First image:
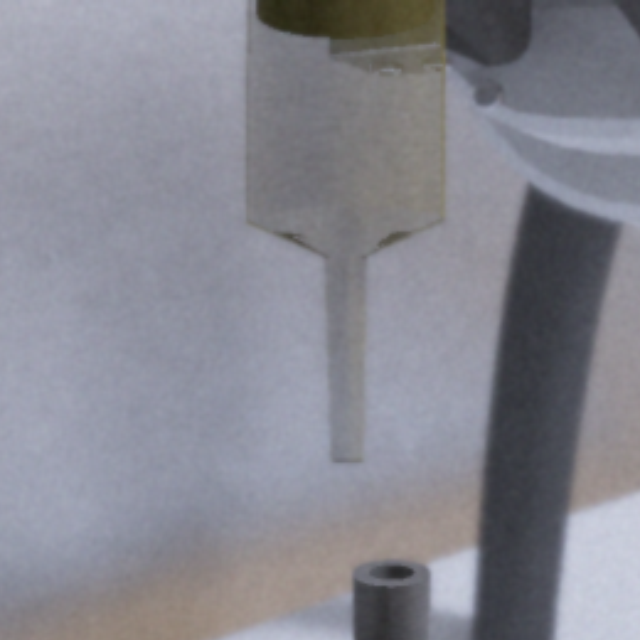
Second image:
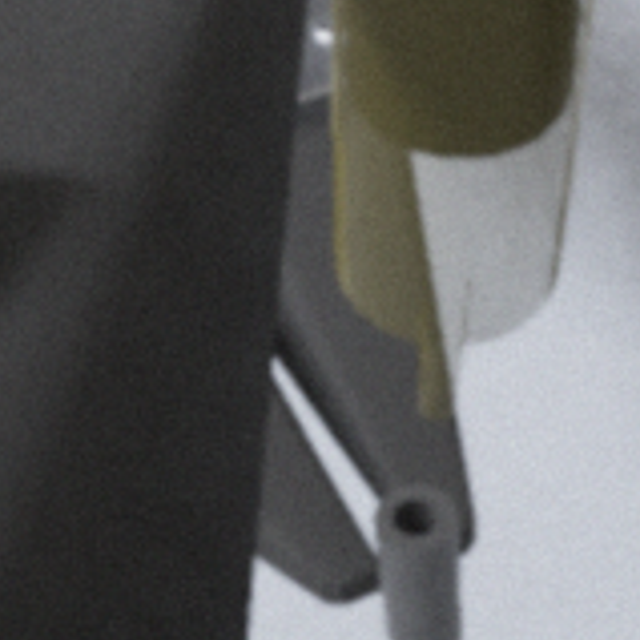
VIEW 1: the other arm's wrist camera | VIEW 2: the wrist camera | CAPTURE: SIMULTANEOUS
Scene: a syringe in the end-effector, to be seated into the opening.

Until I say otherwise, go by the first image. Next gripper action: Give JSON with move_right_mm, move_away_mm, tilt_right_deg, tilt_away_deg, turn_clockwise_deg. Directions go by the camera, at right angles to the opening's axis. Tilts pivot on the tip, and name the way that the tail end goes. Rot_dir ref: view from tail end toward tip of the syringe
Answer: {"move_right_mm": 3.7, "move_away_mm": 2.0, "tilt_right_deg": 0, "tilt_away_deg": -8, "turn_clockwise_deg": 0}
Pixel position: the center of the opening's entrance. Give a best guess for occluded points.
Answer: (391, 572)
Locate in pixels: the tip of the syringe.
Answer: (347, 461)
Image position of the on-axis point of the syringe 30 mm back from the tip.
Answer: (345, 105)
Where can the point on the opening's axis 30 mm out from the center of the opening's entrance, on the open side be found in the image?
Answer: (391, 224)
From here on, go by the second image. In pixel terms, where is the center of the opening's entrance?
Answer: (415, 517)
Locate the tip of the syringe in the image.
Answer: (438, 406)
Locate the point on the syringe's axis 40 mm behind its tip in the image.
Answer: (460, 57)
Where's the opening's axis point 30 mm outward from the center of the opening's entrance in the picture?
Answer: (397, 270)
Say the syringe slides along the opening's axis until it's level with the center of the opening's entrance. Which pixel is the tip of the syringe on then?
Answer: (442, 484)
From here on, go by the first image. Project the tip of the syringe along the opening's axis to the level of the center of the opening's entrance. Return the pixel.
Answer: (349, 580)
